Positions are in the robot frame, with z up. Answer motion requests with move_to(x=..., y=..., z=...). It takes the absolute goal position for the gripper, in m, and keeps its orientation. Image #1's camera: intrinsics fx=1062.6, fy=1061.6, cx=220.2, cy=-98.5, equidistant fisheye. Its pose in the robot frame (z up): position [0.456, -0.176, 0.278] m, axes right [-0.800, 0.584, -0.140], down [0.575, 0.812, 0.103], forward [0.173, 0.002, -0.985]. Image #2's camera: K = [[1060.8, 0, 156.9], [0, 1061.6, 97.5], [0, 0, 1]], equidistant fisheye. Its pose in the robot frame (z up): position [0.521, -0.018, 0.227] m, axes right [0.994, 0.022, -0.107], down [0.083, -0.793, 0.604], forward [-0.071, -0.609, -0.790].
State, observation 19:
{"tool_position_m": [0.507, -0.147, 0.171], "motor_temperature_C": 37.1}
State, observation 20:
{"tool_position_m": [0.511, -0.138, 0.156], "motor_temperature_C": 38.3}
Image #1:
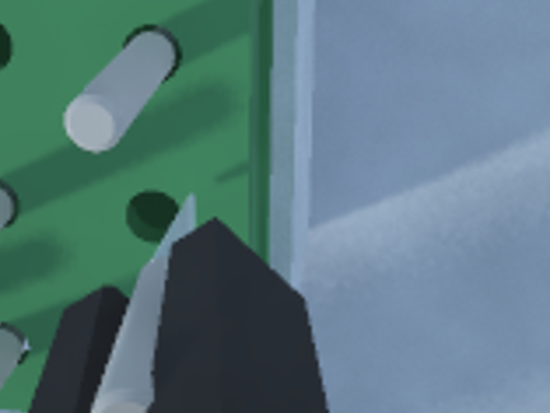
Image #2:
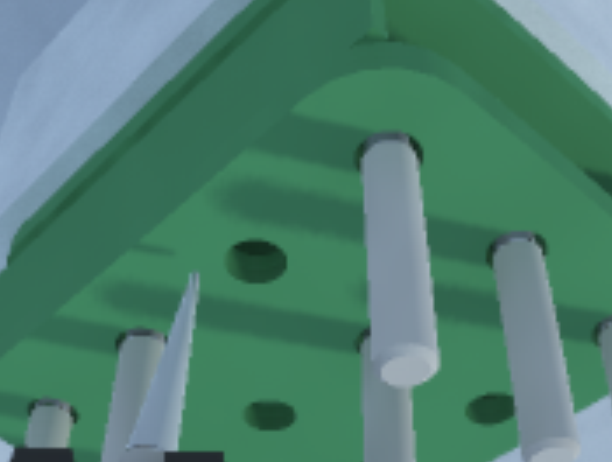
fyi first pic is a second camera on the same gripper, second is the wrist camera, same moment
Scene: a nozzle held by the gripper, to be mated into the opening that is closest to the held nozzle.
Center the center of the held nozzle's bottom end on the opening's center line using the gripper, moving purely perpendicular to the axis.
move_to(x=0.520, y=-0.138, z=0.156)
